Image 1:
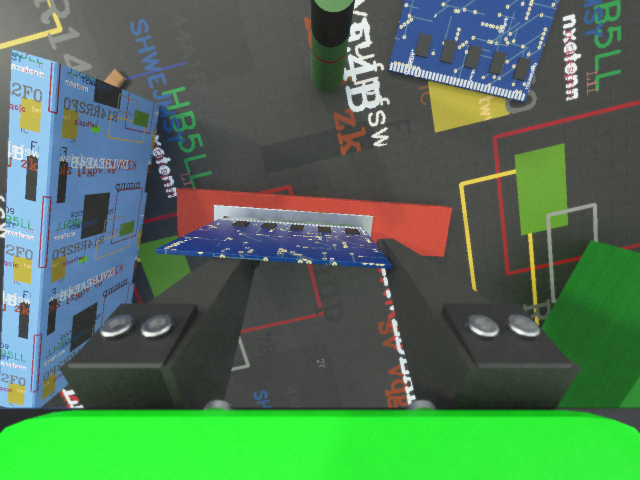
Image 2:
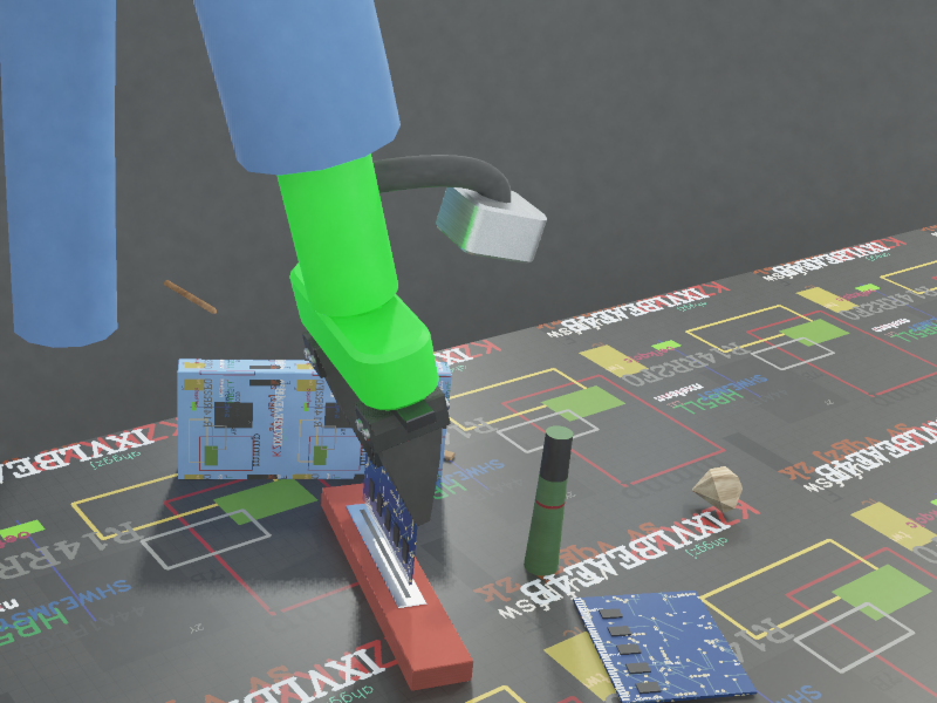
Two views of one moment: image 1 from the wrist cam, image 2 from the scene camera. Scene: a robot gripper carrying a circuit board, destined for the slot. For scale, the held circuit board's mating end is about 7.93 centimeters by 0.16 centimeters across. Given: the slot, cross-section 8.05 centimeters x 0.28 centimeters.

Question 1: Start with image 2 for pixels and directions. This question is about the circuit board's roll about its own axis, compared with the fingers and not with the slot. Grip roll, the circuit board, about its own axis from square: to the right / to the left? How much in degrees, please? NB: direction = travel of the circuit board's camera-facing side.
4° left
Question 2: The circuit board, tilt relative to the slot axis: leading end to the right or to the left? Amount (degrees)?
0°
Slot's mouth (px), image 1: (293, 223)
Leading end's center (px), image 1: (292, 224)
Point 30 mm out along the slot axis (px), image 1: (287, 233)
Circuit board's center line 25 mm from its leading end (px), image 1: (287, 233)
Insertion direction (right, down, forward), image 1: [0.00, -0.23, 0.97]
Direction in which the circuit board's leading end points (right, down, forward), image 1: [0.00, -0.23, 0.97]
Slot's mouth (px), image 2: (384, 551)
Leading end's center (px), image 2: (386, 540)
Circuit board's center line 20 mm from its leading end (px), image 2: (388, 507)
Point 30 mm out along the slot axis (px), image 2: (388, 502)
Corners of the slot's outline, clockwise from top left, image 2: (359, 510), (364, 509), (411, 596), (405, 597)
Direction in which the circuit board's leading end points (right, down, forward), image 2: [-0.09, 0.90, 0.44]
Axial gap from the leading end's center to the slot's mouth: 6.9 mm
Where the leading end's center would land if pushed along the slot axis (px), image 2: (385, 551)
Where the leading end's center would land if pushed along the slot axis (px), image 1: (293, 222)
